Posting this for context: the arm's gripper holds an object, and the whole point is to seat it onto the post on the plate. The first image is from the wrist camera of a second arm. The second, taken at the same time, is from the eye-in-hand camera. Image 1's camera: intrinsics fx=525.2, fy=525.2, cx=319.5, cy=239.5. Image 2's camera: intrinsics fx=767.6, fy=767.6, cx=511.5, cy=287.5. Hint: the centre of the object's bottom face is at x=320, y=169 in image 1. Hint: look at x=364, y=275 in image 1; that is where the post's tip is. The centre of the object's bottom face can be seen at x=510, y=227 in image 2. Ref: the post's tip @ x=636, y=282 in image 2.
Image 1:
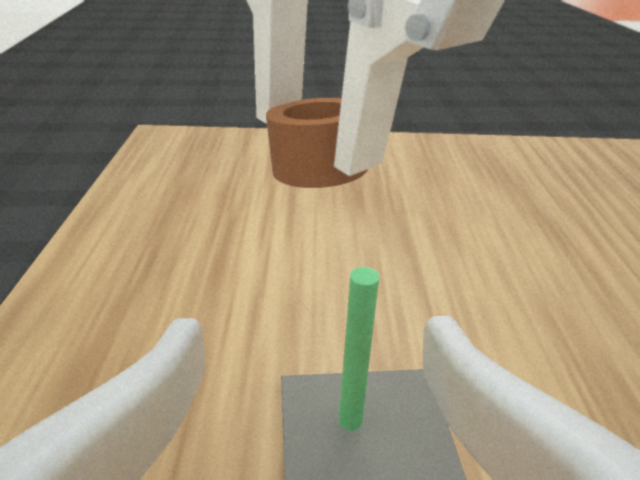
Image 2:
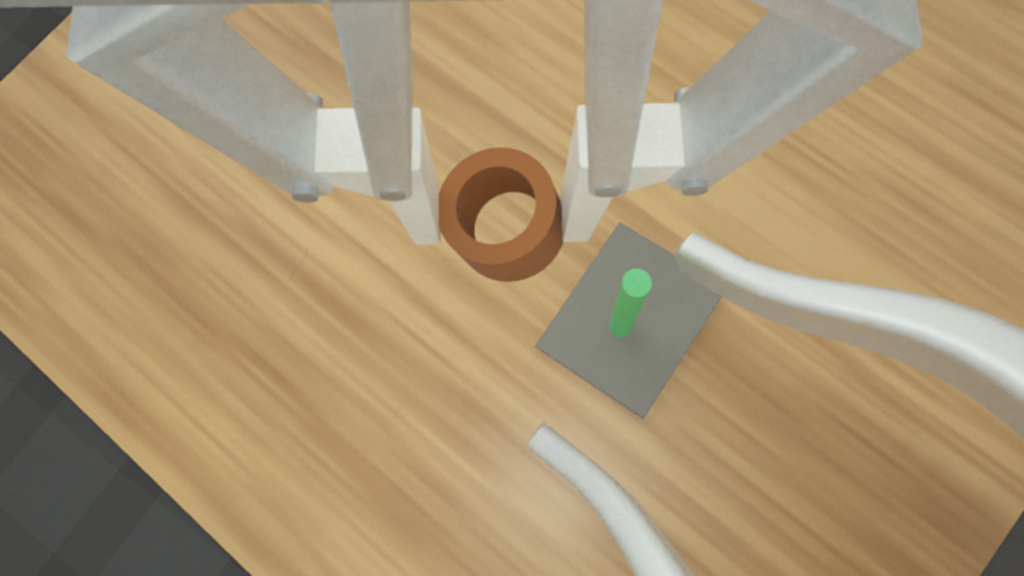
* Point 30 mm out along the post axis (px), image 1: x=375, y=162
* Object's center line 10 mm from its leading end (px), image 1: x=318, y=134
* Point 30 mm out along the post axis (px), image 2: x=650, y=246
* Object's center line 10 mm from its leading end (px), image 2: x=501, y=214
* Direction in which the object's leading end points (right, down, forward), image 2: [0.20, 0.23, 0.95]
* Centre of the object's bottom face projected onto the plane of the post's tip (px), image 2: x=514, y=244
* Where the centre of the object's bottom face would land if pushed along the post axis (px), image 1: x=319, y=210

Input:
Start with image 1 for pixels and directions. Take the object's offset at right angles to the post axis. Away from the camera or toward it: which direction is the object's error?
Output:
Away from the camera.

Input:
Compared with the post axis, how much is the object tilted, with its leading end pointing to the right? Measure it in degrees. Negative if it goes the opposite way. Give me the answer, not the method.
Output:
6.0

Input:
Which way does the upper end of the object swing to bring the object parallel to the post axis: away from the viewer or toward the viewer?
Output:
Toward

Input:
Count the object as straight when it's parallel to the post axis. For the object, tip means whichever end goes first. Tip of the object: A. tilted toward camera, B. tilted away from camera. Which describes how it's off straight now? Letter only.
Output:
A

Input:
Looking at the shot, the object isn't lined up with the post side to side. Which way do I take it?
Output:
Right

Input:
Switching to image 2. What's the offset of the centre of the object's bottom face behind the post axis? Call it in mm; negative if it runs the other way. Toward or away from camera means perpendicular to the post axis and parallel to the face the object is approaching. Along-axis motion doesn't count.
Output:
8.3

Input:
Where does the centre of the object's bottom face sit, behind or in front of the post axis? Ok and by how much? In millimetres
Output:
8.3 mm behind
